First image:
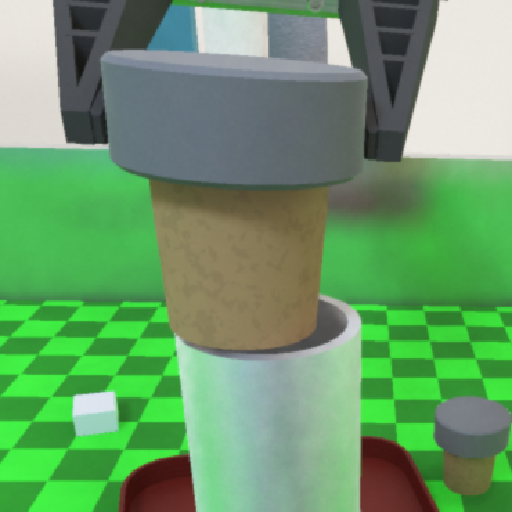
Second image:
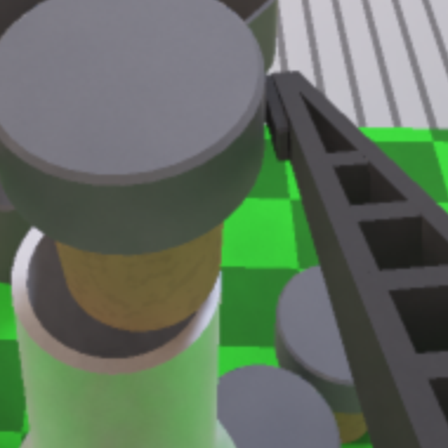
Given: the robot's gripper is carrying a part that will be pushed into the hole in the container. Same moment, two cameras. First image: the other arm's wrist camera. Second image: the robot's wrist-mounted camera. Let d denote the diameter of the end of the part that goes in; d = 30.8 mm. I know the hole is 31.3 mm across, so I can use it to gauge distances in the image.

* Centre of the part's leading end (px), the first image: [244, 322]
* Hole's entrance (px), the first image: [269, 321]
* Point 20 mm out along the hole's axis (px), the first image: [263, 220]
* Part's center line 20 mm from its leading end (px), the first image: [241, 218]
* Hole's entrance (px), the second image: [115, 273]
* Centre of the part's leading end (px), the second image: [142, 256]
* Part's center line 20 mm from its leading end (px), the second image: [134, 180]
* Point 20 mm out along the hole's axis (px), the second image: [111, 194]
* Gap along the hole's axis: 0.9 mm
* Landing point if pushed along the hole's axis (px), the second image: [142, 259]
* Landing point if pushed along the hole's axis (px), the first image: [244, 326]

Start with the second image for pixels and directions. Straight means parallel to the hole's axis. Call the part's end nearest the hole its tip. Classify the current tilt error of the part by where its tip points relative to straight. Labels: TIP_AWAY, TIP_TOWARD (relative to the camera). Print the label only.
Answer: TIP_AWAY

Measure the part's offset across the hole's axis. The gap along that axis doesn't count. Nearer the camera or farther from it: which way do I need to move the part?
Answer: Nearer the camera.

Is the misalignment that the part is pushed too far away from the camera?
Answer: Yes

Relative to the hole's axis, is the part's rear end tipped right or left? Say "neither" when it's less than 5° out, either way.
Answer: neither
